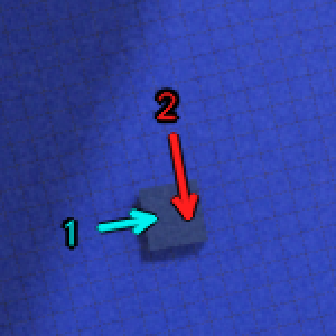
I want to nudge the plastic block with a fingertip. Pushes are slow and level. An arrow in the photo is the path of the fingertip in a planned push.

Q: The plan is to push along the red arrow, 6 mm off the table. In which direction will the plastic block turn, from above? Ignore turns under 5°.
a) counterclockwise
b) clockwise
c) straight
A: b
